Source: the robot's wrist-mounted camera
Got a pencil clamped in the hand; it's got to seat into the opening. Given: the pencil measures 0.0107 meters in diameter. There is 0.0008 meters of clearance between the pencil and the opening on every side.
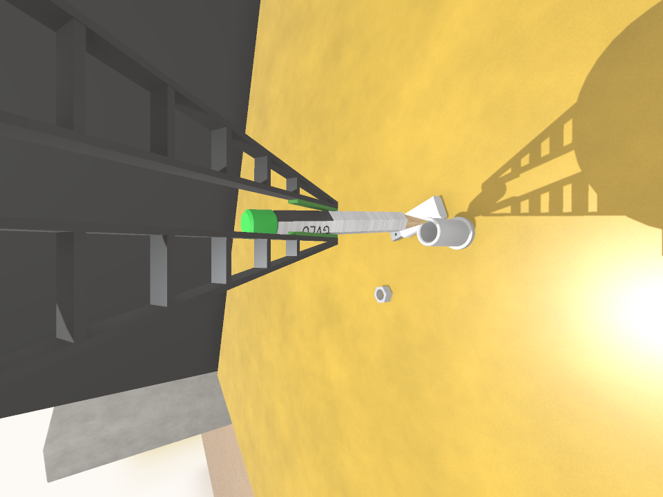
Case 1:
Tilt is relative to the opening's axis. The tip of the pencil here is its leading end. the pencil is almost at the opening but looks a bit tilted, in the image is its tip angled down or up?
its tip is angled up.
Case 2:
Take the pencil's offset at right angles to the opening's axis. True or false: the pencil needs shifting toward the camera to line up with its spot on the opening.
False
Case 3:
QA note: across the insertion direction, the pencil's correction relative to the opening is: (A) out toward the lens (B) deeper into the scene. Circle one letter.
B
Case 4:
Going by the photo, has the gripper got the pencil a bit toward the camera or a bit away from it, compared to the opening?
A bit toward the camera, 3.3 mm.
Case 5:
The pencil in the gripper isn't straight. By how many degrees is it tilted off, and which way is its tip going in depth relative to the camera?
4°, tip away from the camera
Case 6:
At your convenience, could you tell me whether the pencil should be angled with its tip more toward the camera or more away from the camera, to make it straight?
Toward
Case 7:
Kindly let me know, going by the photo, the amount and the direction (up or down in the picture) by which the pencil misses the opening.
Up, 5.9 mm
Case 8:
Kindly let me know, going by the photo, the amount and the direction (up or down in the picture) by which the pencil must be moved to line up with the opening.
Down, 5.9 mm
